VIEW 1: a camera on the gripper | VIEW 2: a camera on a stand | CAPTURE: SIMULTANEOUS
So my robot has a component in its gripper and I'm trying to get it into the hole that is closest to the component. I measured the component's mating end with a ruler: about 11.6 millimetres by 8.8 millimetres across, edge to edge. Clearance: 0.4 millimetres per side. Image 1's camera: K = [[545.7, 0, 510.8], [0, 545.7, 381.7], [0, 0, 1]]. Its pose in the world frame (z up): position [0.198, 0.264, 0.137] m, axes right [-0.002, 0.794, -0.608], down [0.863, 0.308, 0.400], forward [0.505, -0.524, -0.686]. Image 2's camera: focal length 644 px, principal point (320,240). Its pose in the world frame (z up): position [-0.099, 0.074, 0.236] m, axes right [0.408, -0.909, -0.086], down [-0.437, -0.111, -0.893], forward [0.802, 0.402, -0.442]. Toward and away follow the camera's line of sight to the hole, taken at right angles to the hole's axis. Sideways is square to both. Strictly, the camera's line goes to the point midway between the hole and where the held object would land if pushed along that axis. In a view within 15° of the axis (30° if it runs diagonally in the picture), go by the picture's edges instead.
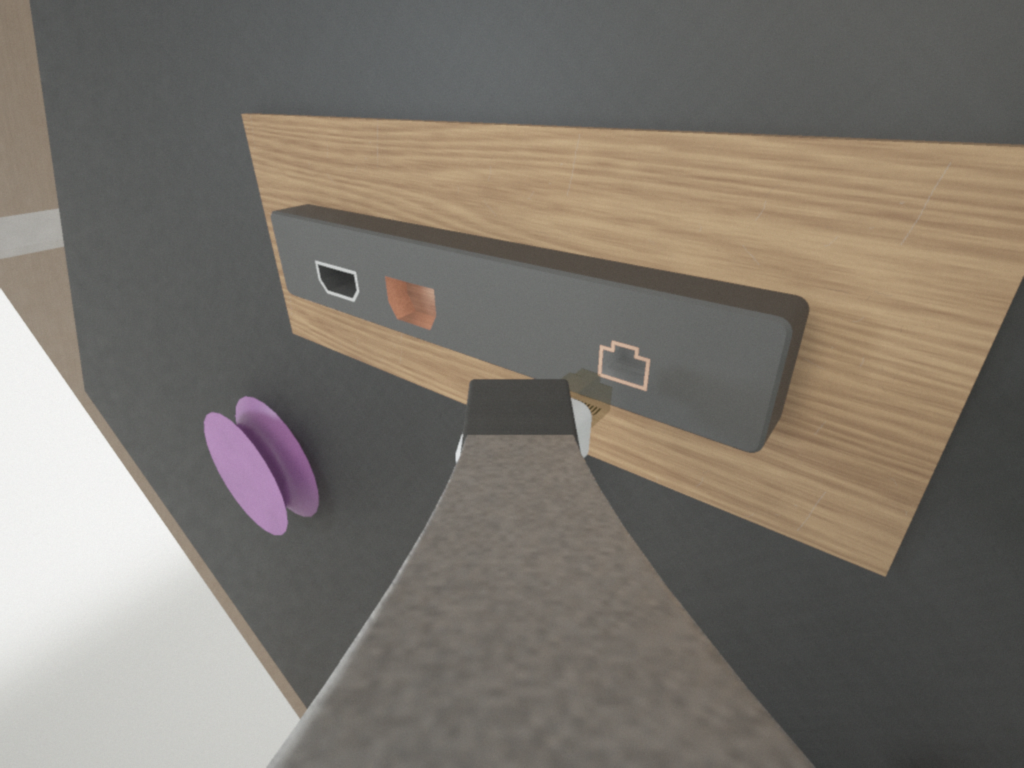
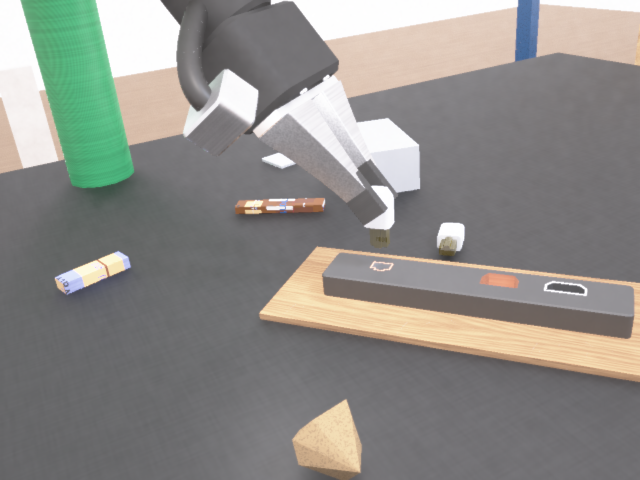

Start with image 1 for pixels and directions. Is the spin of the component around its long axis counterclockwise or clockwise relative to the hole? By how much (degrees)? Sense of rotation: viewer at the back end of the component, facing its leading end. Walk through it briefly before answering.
Across its leading end, its midline runs from (569,383) to (611,399)
Matched to the hole, that would run from (569,384) to (611,398)
So it's rolled about 1° clockwise
Final answer: 1 degree clockwise
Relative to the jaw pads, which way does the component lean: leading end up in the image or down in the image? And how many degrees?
0 degrees
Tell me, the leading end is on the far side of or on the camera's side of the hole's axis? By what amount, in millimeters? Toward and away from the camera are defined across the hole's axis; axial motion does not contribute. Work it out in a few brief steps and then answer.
Image 1: leading end at (590,391), hole at (623,367)
Image 2: leading end at (380,244), hole at (381,265)
Let g be the gap along the axis, d the offset away from image 1's camera, and s the offset downward in image 1
s ≈ -0.6 mm
In image 1 it looks 9.5 mm out along the axis: 0.59 g + 0.8 d = 9.5
In image 2 it looks 14.4 mm out along the axis: 0.88 g + 0.25 d + 0.41 s = 14.4
Solving: g = 16.8 mm, d = -0.5 mm
Final answer: 0.5 mm to the camera's side
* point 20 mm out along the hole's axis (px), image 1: (583,400)
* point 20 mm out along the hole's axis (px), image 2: (380,239)
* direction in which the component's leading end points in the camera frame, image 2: [0.09, 0.89, 0.45]
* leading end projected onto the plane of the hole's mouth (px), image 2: (381,266)
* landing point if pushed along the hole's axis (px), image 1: (623,364)
